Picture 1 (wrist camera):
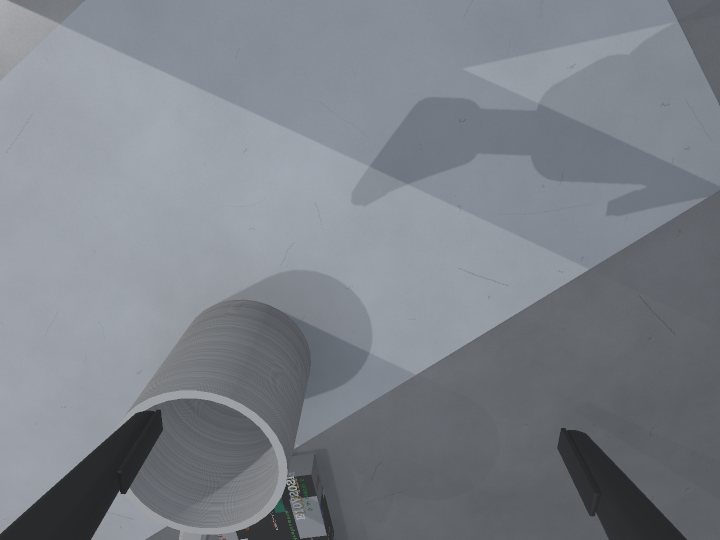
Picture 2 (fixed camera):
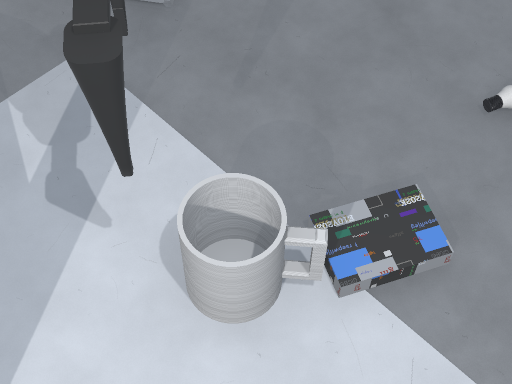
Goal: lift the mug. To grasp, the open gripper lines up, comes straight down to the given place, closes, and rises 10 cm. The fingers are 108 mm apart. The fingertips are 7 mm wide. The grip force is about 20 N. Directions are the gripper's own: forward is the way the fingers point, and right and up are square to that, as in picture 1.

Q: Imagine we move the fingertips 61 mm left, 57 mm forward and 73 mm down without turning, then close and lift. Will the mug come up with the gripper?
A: Yes.

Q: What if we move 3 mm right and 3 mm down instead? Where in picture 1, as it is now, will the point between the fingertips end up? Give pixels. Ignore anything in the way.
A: [369, 438]

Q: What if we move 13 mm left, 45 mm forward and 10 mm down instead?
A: [325, 373]
